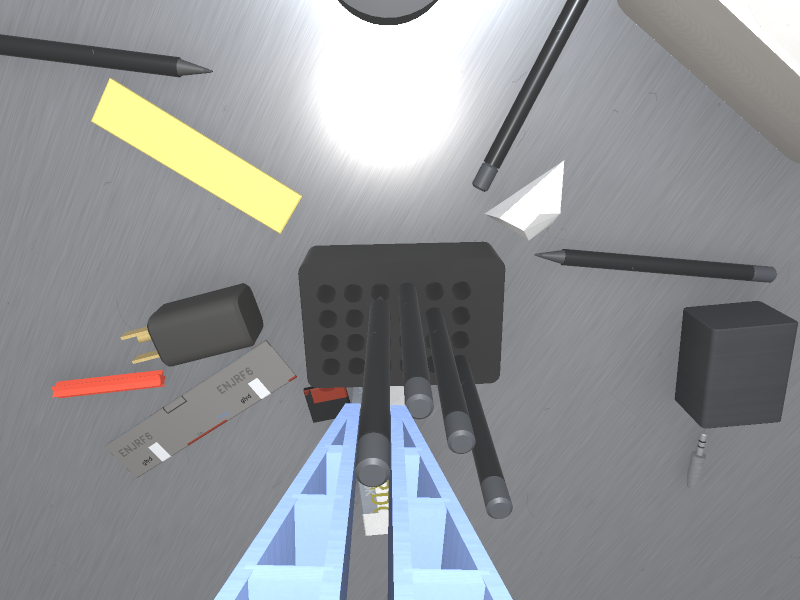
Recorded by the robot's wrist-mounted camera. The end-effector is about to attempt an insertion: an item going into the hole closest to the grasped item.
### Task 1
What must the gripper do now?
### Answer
It's lined up and straight, so guide it straight in.
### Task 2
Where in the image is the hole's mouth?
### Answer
(380, 292)
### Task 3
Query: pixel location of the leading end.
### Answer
(380, 297)
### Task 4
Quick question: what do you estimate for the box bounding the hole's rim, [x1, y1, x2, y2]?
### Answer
[370, 283, 390, 302]
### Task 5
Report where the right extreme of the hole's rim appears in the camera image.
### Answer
(390, 293)
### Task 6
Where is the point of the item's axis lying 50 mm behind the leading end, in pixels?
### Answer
(378, 346)
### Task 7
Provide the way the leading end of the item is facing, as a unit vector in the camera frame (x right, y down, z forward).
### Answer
[-0.02, -0.34, 0.94]
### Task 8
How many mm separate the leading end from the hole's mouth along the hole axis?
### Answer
5.7 mm
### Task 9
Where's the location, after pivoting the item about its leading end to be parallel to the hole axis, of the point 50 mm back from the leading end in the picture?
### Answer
(378, 346)
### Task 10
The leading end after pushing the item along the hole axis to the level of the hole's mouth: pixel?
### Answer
(380, 292)
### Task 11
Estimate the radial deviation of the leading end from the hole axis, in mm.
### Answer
0.1 mm
